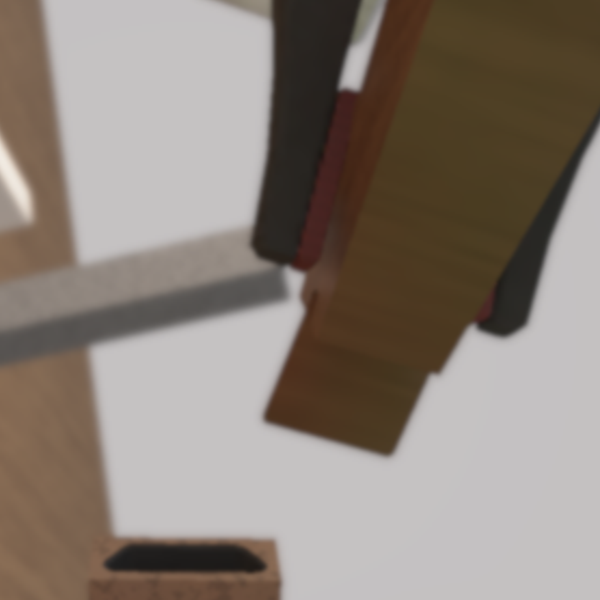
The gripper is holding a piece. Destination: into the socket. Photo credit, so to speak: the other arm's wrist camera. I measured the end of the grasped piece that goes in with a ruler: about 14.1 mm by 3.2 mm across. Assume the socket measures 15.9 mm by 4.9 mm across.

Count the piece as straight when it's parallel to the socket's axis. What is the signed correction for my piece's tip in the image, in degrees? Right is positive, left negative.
18°

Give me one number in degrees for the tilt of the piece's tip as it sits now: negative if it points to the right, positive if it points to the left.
+18°

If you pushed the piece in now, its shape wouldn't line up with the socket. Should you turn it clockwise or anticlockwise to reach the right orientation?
Turn it clockwise.

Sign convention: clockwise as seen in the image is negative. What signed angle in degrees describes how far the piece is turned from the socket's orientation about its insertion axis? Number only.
4

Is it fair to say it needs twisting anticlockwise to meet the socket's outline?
No

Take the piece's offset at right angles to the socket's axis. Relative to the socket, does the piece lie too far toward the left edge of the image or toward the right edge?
It lies too far toward the right edge.

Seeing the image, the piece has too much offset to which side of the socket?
The right

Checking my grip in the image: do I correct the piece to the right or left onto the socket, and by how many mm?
Left, 13 mm

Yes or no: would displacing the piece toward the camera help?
Yes

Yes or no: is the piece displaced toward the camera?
No
